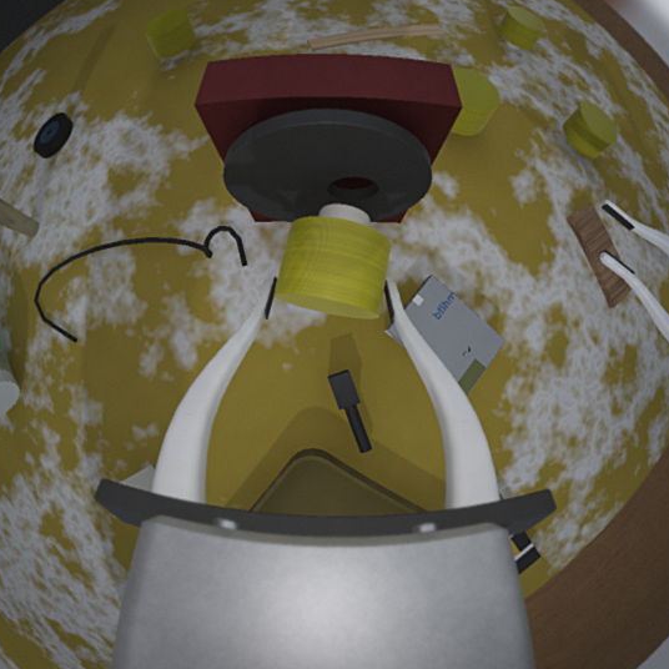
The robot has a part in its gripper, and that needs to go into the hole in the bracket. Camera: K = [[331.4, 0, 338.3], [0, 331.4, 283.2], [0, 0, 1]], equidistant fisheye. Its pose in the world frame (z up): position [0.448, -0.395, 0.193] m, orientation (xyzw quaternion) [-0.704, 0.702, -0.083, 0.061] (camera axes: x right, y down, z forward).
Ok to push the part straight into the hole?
Not yet. Tilt the part's rear end 11° right, pivoting on its tip. Move the part 4 mm right. Then guide it straight in.
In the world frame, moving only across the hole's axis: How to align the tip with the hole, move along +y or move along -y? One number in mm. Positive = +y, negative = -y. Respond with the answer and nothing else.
-4
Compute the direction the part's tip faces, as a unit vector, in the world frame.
[0.98, -0.20, 0.00]
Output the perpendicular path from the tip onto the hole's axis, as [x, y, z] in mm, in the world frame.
[0.0, -3.5, 0.2]
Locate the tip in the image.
[345, 215]
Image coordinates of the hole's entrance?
[353, 189]
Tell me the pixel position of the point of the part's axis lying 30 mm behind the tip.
[330, 283]
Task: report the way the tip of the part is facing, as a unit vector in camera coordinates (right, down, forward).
[0.19, -0.96, 0.20]
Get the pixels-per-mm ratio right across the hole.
2.3
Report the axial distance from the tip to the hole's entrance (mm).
12 mm
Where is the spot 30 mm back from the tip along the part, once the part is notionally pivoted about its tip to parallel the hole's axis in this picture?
[345, 284]
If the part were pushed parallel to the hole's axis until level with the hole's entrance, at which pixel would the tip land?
[345, 189]
